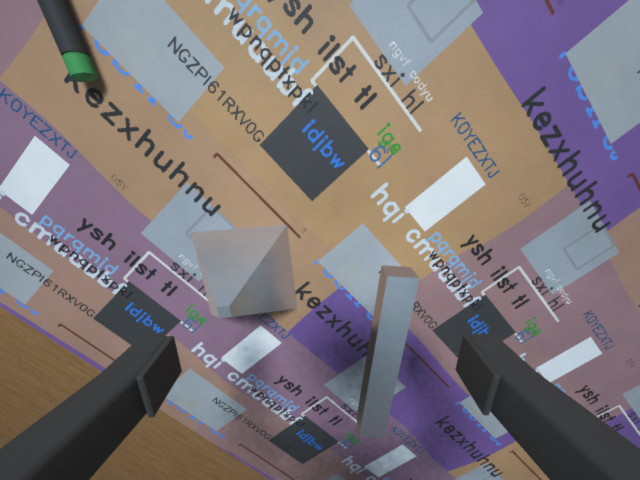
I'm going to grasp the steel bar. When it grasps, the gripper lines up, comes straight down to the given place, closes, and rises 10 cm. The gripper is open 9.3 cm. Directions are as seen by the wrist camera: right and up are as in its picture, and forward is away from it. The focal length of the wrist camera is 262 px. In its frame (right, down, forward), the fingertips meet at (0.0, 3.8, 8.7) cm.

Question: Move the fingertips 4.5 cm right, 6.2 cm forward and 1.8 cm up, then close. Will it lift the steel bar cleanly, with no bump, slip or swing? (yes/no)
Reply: yes

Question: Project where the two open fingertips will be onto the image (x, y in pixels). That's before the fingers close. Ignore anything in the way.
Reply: (316, 273) and (479, 273)

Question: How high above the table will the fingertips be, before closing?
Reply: 0.6 cm

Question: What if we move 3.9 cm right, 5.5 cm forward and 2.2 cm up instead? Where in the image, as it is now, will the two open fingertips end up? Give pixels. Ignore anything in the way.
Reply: (305, 269) and (475, 268)

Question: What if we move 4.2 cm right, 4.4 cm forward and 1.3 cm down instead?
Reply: (310, 340) and (496, 339)

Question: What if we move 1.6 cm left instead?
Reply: (131, 353) and (411, 352)

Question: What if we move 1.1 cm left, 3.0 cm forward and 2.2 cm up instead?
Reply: (189, 274) and (397, 273)
